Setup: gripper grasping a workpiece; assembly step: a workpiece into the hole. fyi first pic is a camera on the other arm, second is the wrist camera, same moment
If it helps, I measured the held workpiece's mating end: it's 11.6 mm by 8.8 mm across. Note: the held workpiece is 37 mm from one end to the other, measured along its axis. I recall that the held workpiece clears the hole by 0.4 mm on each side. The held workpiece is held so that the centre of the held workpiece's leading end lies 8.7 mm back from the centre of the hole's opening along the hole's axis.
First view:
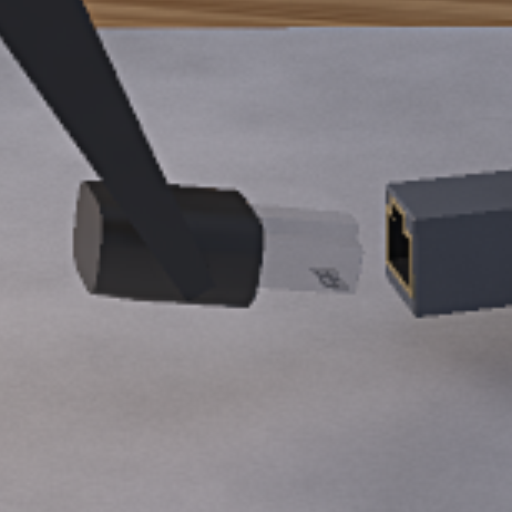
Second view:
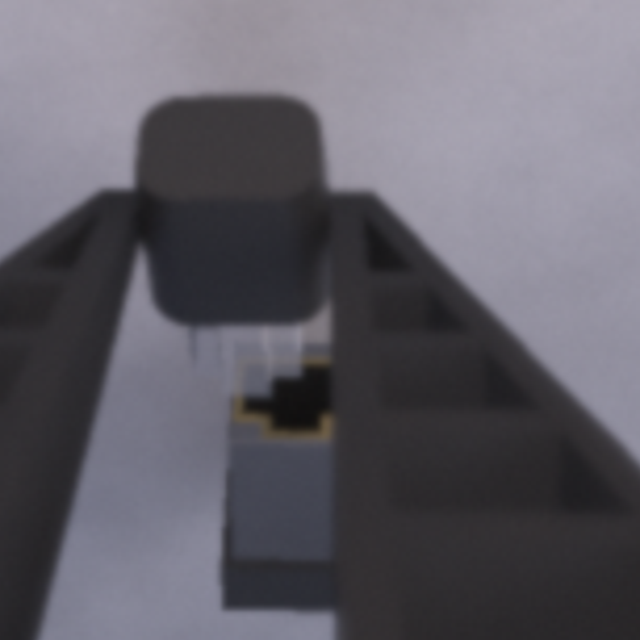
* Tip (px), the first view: (349, 257)
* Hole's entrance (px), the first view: (399, 250)
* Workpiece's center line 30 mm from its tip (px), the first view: (138, 240)
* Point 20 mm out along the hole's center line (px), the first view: (262, 266)
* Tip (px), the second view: (248, 350)
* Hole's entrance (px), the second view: (297, 389)
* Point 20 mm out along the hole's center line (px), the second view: (295, 263)
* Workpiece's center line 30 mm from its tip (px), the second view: (233, 190)
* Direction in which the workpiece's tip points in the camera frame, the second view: [0.04, 0.71, 0.70]
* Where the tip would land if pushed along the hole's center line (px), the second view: (250, 403)
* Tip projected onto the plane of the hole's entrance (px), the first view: (409, 250)
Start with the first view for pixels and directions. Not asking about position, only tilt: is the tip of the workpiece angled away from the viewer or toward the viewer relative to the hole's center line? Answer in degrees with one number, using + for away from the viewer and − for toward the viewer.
+5
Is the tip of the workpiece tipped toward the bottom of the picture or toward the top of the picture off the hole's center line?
Down
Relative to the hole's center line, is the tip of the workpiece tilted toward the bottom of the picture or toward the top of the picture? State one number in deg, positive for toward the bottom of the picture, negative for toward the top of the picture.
+10
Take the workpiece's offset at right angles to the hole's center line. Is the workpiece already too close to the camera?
Yes
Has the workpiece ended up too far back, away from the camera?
No
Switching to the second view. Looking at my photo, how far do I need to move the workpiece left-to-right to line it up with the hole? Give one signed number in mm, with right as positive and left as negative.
+5.3 mm
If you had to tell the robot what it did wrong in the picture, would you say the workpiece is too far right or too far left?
I'd say it's too far left.
